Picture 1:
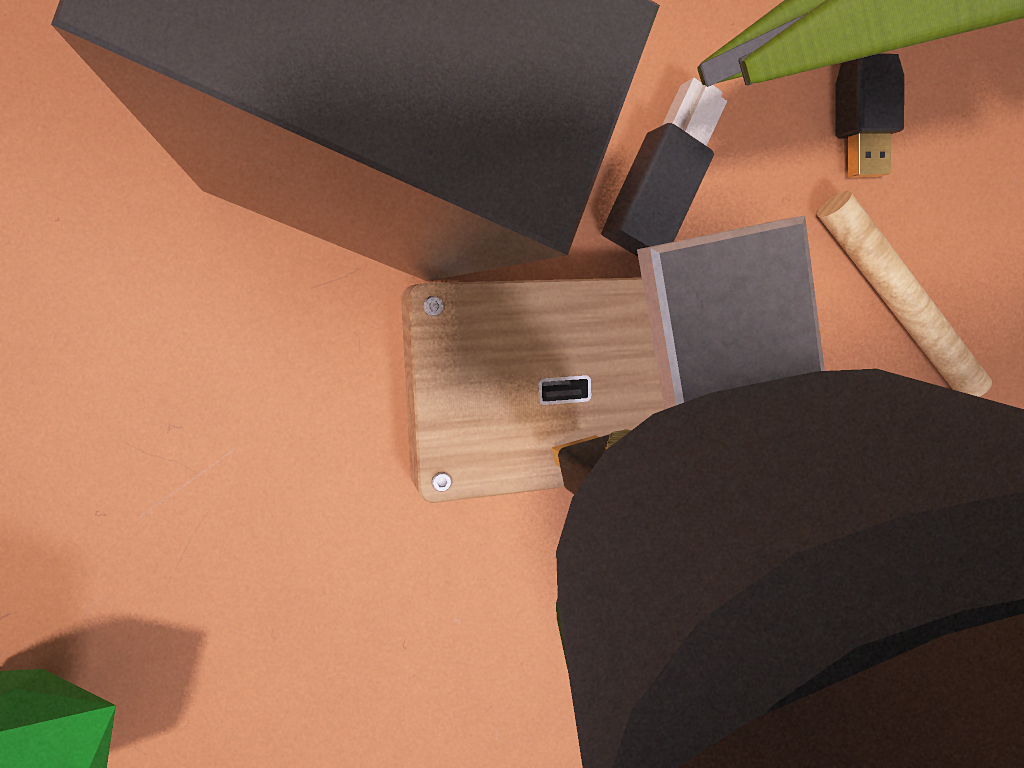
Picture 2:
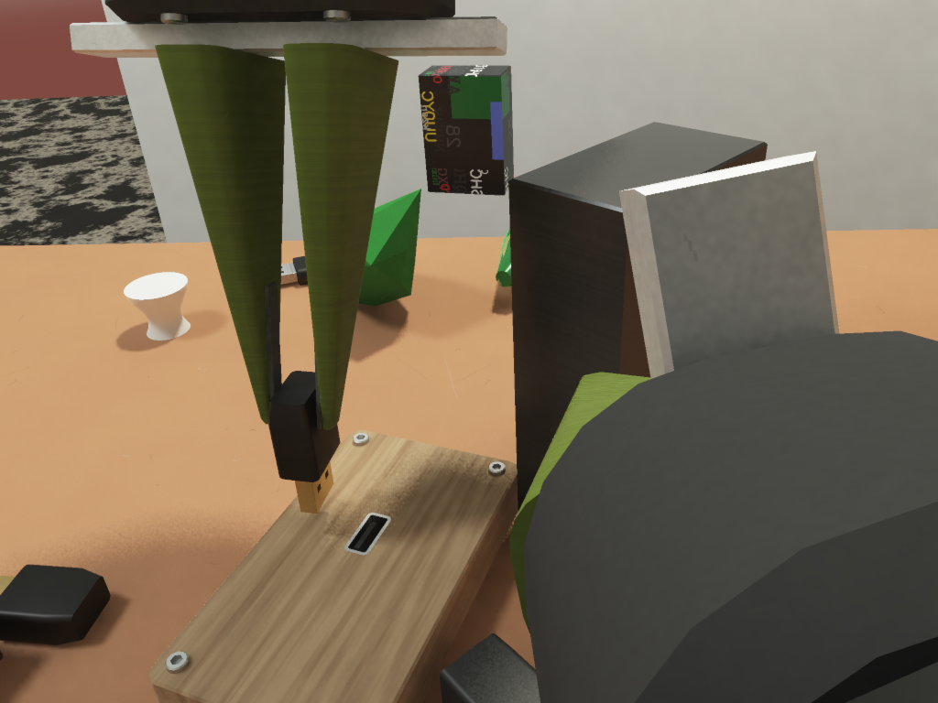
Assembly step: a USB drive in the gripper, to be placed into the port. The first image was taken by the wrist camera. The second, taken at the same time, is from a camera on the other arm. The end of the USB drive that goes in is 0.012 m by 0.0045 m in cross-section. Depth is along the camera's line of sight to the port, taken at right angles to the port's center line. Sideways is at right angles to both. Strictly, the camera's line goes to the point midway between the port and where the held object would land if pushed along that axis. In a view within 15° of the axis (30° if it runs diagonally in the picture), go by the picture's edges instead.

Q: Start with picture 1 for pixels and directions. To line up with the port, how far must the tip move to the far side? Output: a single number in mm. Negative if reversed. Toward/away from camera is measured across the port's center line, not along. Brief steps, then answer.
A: Picture 1: tip at (575, 449), port at (565, 390)
Picture 2: tip at (317, 497), port at (368, 533)
Let g be the gap along the axis, d the offset away from picture 1's camera, and s the offset downward in picture 1
s ≈ 12.7 mm
In picture 1 it looks 7.0 mm out along the axis: 0.39 g + 0.92 d - 0.09 s = 7.0
In picture 2 it looks 11.2 mm out along the axis: 0.73 g - 0.33 d + 0.6 s = 11.2
Solving: g = 7.5 mm, d = 5.7 mm
Answer: -5.7

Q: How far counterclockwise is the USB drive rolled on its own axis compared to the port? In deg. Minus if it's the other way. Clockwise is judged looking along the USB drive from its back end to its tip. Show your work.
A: Across its tip, its midline runs from (573, 440) to (577, 458)
Matched to the port, that would run from (575, 440) to (575, 458)
So it's rolled about 10° counterclockwise
Answer: 10

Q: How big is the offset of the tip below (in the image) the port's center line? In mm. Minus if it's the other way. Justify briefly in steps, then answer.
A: Tip at (575, 449), port at (565, 390)
Gap along the axis ≈ 7.5 mm
Pushed straight in, it lands at (564, 443)
Its miss has a component of 49.3 px toward the bottom of the picture
Scale that way ≈ 3.9 px/mm
Offset = 49.3 / 3.9 = 12.6 mm
Answer: 12.6

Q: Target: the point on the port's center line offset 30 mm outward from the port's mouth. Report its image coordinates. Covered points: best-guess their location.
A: (617, 407)

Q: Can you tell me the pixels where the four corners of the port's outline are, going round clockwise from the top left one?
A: (541, 381), (587, 378), (588, 398), (542, 401)

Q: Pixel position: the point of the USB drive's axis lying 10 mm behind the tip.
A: (591, 458)

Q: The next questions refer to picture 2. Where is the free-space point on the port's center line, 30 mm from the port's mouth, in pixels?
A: (352, 438)

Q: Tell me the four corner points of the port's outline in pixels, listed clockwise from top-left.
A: (371, 514), (388, 519), (365, 553), (347, 548)

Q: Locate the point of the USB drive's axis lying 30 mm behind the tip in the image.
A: (299, 399)

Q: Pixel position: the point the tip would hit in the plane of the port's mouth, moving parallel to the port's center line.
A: (322, 519)

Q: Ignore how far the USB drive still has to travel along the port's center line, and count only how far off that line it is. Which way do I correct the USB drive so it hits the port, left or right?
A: right

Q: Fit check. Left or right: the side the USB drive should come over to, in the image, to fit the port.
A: Right
